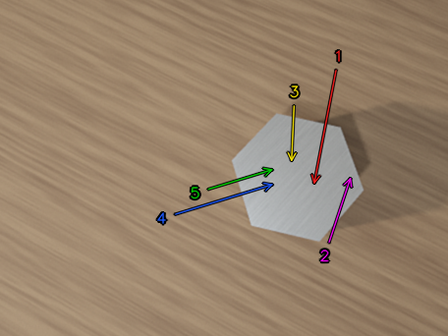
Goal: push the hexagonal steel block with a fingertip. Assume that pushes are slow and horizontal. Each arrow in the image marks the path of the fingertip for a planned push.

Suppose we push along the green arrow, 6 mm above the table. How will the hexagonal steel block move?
It slides, and turns clockwise by about 30° (seen from above).
